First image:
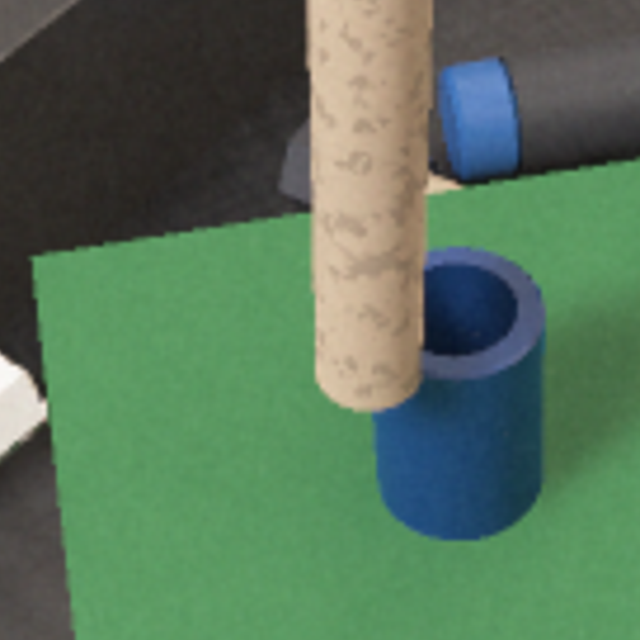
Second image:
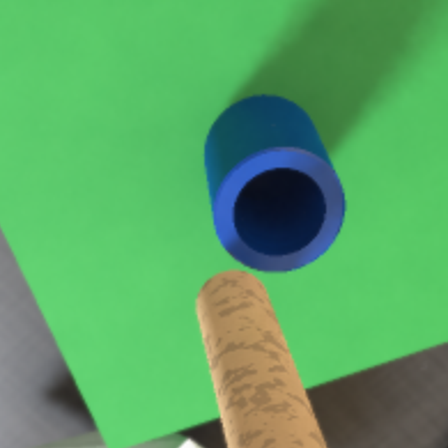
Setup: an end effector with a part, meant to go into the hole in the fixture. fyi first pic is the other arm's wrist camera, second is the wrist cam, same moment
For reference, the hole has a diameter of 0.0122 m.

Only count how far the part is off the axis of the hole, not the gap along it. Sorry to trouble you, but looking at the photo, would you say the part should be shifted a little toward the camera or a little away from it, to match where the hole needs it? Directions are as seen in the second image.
toward
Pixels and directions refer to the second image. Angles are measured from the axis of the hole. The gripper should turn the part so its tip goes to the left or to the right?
So the tip goes to the right.
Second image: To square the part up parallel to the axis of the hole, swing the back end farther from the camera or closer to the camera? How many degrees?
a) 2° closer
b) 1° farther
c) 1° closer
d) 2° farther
d
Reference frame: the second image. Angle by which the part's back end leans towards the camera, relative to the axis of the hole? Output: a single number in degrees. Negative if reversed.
2
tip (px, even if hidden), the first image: [368, 379]
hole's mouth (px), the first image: [454, 309]
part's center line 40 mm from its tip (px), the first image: [370, 31]
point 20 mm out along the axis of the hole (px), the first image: [449, 154]
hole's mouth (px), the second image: [279, 212]
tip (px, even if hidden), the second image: [231, 300]
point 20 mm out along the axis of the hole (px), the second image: [297, 275]
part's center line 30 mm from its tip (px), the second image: [263, 405]
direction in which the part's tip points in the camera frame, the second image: [-0.04, -0.50, 0.87]
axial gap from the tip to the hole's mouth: 2 mm
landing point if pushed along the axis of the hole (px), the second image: [230, 294]
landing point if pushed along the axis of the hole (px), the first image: [369, 393]
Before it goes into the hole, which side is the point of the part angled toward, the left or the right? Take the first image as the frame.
It's angled toward the left.
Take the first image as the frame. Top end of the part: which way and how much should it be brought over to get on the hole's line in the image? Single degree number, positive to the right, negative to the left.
-3°
